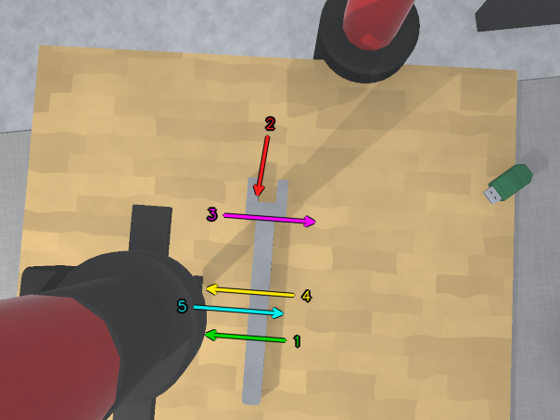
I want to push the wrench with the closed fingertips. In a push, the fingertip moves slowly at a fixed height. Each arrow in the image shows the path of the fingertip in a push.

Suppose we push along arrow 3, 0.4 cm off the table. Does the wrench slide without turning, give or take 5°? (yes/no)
no

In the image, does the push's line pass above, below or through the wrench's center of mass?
Above it

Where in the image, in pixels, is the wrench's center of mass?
[260, 278]

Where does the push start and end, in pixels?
From [224, 215] to [313, 221]
